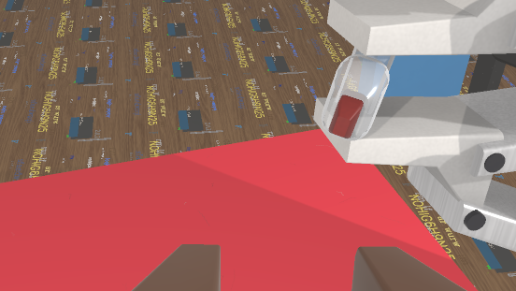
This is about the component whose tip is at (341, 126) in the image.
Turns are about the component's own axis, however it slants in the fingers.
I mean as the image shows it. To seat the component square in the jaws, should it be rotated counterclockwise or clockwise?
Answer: counterclockwise
